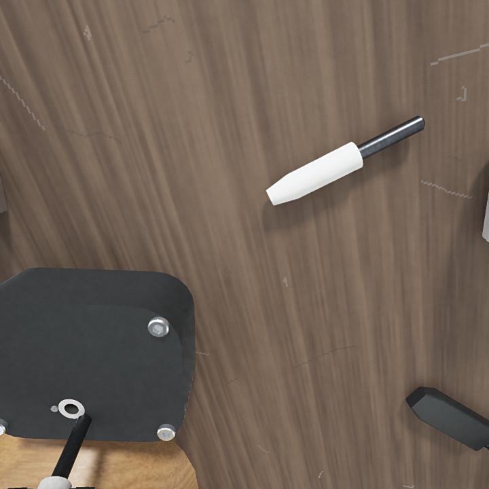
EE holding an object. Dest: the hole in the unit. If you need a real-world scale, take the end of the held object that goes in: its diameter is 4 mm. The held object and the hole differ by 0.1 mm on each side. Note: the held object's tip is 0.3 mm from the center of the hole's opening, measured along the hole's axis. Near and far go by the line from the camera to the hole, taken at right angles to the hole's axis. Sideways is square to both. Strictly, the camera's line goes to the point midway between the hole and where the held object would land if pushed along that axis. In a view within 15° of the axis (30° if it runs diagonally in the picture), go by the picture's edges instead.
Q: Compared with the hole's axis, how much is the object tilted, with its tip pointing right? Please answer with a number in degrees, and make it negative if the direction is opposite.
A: -7
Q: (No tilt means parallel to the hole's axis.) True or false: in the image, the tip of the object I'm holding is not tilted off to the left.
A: False
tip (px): (85, 417)
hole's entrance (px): (71, 408)
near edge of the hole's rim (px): (74, 404)
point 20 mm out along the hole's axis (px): (22, 483)
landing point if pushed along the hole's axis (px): (85, 417)
